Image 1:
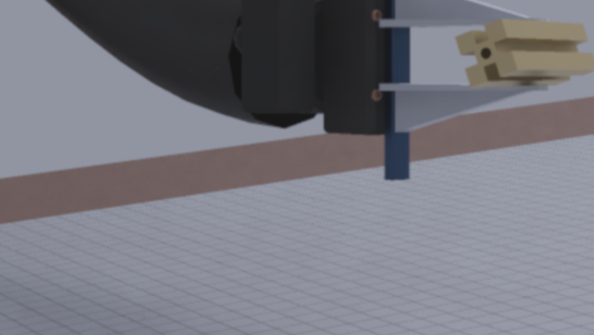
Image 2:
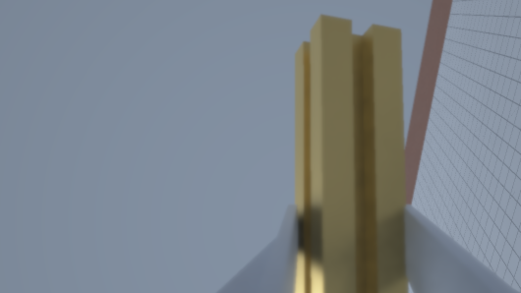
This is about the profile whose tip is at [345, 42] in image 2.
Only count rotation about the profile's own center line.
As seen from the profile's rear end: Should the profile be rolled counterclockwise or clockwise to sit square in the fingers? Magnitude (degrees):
Counterclockwise, 19°

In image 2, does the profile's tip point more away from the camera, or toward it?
Away

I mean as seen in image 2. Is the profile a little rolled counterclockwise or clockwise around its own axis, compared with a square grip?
Clockwise

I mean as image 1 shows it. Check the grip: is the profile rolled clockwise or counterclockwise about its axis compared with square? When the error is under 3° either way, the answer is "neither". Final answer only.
Counterclockwise
